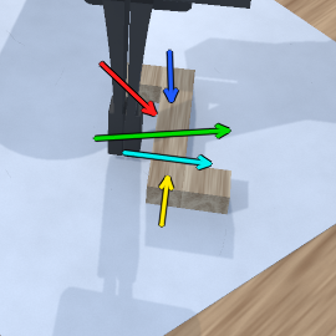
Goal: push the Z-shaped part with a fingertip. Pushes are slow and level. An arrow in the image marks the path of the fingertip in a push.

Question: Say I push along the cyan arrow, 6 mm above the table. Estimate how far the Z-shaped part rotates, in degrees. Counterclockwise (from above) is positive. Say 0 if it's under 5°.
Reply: 38
